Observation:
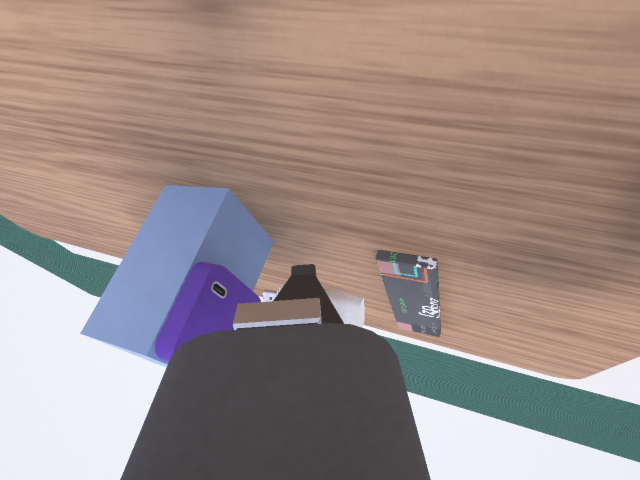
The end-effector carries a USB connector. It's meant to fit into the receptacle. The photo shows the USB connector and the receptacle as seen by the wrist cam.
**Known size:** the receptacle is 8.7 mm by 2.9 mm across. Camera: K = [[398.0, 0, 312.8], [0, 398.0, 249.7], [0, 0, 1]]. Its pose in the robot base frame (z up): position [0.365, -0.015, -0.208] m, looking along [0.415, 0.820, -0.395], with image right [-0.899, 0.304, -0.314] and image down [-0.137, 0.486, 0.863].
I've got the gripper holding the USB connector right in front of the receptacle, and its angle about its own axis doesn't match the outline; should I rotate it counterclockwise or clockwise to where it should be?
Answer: Rotate it 32° counterclockwise.

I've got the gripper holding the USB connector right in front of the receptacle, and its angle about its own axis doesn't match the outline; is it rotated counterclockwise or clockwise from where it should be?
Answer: It's rotated 32° clockwise from where it should be.

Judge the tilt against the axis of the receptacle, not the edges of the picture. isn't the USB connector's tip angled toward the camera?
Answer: yes

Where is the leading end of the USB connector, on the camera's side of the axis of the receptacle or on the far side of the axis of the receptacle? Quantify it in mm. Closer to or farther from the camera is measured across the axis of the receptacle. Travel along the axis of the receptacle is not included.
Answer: far side, 0.1 mm

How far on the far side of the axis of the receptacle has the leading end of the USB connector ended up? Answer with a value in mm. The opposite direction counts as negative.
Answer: +0.1

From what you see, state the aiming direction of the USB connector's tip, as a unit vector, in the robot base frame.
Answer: [1.00, -0.06, 0.08]

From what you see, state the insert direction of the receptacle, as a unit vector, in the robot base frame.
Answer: [1.00, 0.05, 0.00]

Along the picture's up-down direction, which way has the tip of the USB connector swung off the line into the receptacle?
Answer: Downward

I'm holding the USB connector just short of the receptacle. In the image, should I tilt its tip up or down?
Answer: Up
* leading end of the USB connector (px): (264, 299)
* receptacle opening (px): (219, 289)
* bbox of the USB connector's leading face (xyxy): [262, 289, 267, 308]
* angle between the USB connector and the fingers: 70°
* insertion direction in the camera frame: [-0.88, -0.11, 0.46]
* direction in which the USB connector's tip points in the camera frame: [-0.94, -0.10, 0.33]
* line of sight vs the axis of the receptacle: 51°
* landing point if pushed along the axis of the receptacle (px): (219, 290)
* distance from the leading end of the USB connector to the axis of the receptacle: 0.1 mm
